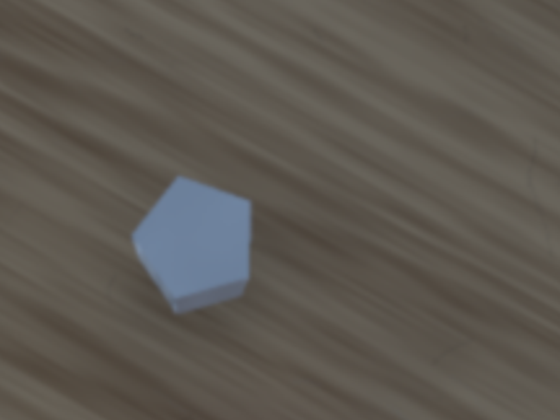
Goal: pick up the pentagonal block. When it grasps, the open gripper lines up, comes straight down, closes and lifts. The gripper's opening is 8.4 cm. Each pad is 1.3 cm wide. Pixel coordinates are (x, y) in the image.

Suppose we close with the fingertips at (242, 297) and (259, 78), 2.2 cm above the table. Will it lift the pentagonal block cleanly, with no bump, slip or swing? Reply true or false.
false
